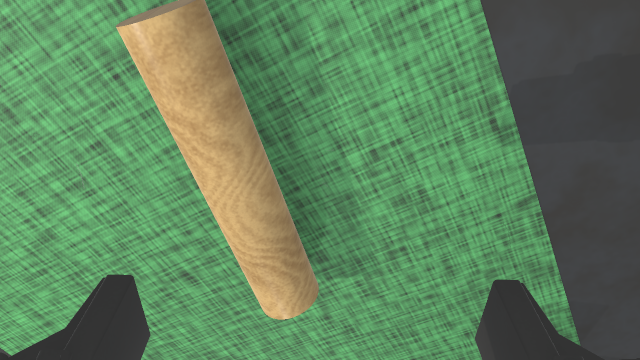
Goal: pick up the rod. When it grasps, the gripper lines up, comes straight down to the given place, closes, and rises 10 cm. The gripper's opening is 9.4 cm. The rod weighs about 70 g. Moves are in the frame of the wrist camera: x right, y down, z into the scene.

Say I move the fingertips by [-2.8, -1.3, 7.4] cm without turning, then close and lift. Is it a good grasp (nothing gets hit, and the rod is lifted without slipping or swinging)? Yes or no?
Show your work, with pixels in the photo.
Open fingertips: [147, 227] and [357, 230]
Their height above the table: 2.4 cm
Way in: clear.
The fingers overlap it by 0.8 cm from their tips.
They meet a corner or a slope.
That's too steep for friction to hold.
Answer: No

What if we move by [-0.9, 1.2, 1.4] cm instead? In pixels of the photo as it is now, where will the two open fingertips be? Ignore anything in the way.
[133, 330] and [437, 334]

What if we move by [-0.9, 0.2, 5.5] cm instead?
[177, 271] and [410, 274]

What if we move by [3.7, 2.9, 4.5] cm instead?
[288, 348] and [534, 351]
